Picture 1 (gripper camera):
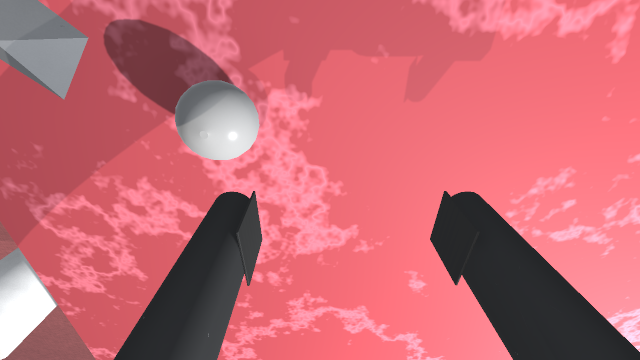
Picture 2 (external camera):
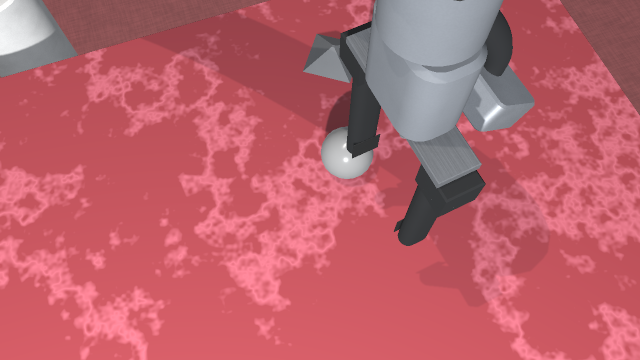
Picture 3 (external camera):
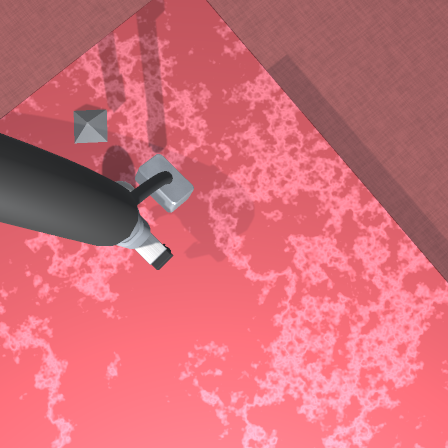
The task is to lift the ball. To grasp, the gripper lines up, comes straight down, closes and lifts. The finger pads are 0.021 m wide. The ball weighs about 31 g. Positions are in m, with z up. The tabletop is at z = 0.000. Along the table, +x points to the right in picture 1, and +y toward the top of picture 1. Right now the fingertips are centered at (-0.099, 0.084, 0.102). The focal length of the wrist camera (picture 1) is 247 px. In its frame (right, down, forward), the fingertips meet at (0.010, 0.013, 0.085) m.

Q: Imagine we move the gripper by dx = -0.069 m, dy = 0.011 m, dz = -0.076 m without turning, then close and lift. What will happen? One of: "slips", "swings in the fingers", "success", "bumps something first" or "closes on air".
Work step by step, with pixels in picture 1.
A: Open fingertips: (165, 120) and (269, 120)
Their height above the table: 0.026 m
Way in: clear.
The fingers overlap it by 0.021 m from their tips.
Width at the pads: 0.045 m
Once gripped, the pads press on it about 10° from head-on.
Weight: about 31 g
Center of mass: (219, 121), 0.001 m horizontally from the middle of where it's gripped
The pads can hold that.
Answer: success
